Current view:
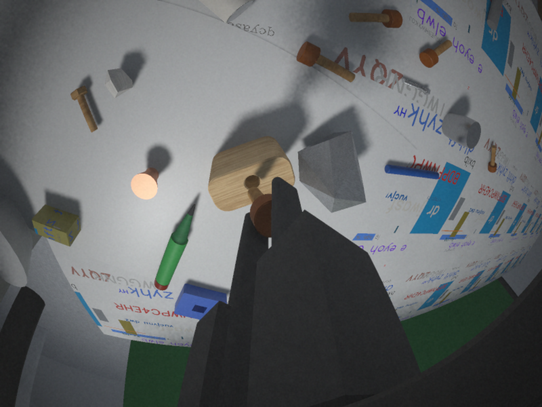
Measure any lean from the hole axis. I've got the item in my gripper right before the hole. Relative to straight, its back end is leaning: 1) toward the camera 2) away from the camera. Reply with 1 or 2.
1

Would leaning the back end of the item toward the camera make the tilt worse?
Yes

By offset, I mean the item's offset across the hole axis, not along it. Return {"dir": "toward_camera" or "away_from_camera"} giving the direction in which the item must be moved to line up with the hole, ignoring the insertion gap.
{"dir": "toward_camera"}

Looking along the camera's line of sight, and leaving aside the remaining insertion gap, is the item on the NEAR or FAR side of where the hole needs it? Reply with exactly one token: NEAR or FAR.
FAR

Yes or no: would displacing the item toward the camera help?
Yes

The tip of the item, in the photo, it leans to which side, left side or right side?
left

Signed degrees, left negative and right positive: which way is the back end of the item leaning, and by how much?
+8°

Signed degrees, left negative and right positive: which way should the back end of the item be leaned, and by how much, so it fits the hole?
-8°
